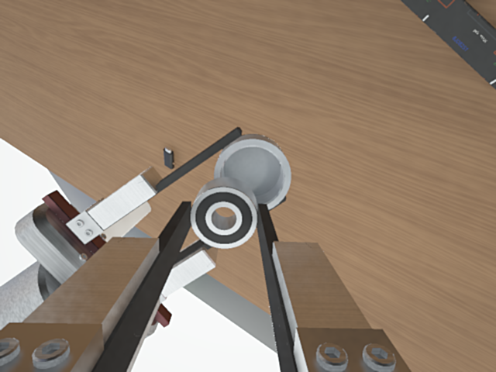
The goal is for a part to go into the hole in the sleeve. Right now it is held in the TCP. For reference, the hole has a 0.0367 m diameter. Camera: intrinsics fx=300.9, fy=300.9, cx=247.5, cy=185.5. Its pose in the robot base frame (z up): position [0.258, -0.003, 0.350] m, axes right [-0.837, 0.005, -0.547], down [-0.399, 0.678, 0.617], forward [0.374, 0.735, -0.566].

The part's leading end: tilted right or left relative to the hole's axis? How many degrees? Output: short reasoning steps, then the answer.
Leading end at (226, 206)
10 mm back along its center line: (224, 213)
If it were straight, that would be at (224, 213)
The difference has a component of 0.0 px right
At about 1.81 px/mm, that's 0.0 / 1.81 = 0.0 mm
Its back end leans asin(0.0 / 10) = 0° that way
Answer: 0°
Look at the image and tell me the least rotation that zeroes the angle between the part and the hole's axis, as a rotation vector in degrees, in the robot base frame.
[0, 0, 0]
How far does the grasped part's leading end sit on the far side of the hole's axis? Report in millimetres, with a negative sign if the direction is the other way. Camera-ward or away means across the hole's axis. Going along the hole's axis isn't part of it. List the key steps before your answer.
Leading end at (226, 206), hole at (252, 177)
Gap along the axis ≈ 6.9 mm
Pushed straight in, it lands at (227, 202)
Its miss has a component of 26.6 px farther from the camera
Scale that way ≈ 1.58 px/mm
Offset = 26.6 / 1.58 = 16.8 mm
Answer: 16.8
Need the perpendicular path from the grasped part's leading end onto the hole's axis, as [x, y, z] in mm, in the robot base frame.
[-8.8, -13.4, -14.7]
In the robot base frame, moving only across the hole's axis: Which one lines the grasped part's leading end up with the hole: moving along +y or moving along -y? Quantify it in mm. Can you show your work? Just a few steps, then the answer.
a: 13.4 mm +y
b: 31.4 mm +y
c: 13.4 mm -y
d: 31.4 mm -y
Move right ≈ 13.8 mm, along [-0.86, 0.09, -0.50]
Move farther from the camera ≈ -16.8 mm, along [-0.18, 0.87, 0.46]
y: 13.8 × 0.09 + -16.8 × 0.87 = -13.4 mm
Answer: c
